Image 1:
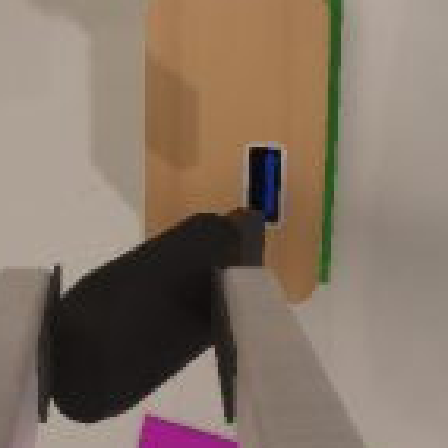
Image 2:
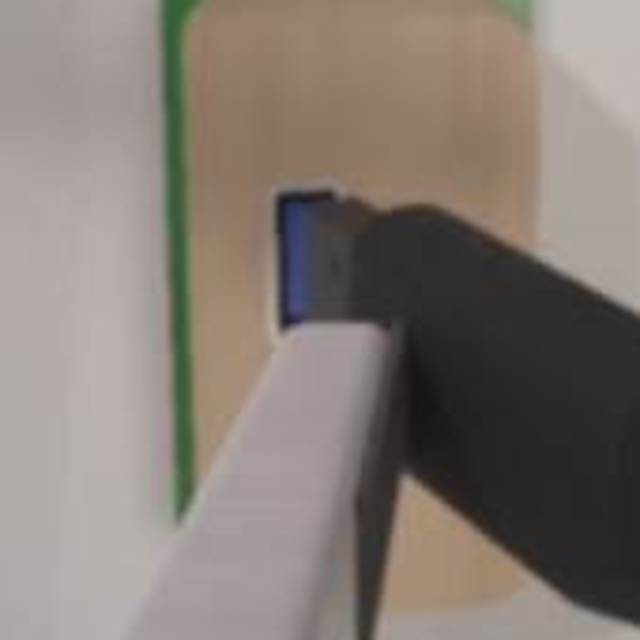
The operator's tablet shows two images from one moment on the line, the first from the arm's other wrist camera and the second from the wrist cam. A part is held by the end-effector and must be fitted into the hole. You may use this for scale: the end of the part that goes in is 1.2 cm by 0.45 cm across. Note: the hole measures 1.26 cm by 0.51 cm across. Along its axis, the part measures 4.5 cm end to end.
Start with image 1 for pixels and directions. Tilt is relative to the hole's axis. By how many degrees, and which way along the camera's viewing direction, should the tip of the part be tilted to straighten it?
5° away from the camera
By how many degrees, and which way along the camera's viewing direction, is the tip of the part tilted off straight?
5° toward the camera
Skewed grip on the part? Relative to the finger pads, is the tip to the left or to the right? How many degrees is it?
Right, 31°
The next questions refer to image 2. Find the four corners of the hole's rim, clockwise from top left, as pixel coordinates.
(274, 191), (337, 188), (339, 334), (277, 338)
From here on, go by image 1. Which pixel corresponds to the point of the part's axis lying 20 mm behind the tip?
(185, 291)
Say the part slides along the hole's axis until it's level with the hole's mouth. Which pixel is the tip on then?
(260, 212)
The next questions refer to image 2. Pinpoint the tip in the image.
(330, 276)
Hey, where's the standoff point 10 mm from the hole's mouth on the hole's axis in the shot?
(316, 304)
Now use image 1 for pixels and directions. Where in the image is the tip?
(250, 247)
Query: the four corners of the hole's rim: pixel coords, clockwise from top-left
(249, 147), (281, 148), (278, 223), (247, 221)
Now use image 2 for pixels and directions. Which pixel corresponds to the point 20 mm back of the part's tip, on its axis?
(458, 361)
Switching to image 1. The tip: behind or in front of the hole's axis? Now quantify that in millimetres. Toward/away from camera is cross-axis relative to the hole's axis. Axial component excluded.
Behind, 4.6 mm
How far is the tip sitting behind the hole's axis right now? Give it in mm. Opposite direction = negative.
4.6
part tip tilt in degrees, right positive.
20
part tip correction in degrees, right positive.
-20
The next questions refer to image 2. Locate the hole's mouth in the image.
(307, 263)
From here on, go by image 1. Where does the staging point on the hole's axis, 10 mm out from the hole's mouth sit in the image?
(259, 203)
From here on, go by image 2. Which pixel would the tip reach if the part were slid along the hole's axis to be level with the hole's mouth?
(312, 209)
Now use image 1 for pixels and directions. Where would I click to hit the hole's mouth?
(264, 185)
